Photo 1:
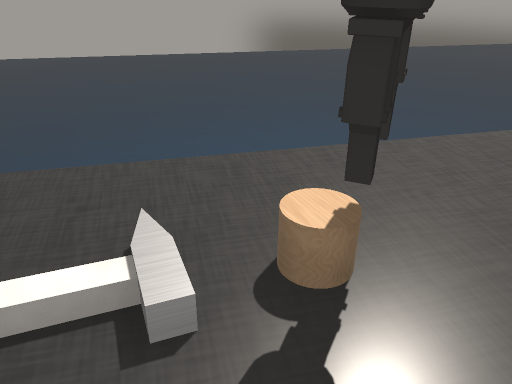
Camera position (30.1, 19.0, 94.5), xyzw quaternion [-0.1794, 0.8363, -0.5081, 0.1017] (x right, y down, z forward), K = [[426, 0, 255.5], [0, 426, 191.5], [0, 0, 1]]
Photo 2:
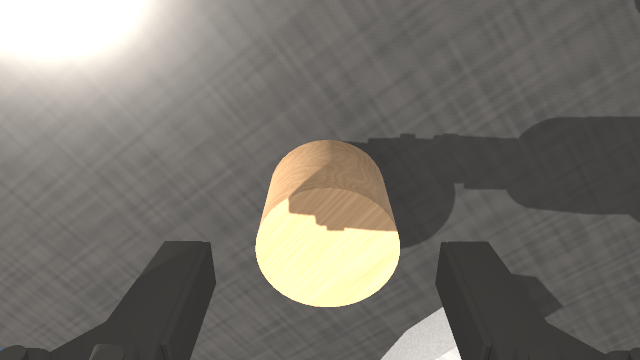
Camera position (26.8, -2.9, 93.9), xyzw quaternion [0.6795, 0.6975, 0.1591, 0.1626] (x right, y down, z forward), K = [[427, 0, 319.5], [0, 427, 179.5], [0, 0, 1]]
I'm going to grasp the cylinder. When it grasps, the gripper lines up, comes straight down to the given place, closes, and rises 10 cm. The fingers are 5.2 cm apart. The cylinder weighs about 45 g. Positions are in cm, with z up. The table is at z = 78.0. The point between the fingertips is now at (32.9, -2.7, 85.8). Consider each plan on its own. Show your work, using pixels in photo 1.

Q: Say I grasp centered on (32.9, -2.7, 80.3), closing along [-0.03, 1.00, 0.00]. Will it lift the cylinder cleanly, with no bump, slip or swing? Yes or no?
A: Open fingertips: (348, 266) and (364, 220)
Their height above the table: 2.3 cm
Way in: clear.
The fingers overlap it by 1.9 cm from their tips.
They only catch its edge, so the first finger pushes it aside.
Answer: No

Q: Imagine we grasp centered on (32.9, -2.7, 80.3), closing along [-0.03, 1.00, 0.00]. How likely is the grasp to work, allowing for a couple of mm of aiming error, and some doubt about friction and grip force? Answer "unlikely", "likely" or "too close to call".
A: Open fingertips: (348, 265) and (364, 219)
Their height above the table: 2.3 cm
Way in: clear.
The fingers overlap it by 1.8 cm from their tips.
They meet a corner or a slope.
That's too steep for friction to hold.
Answer: unlikely
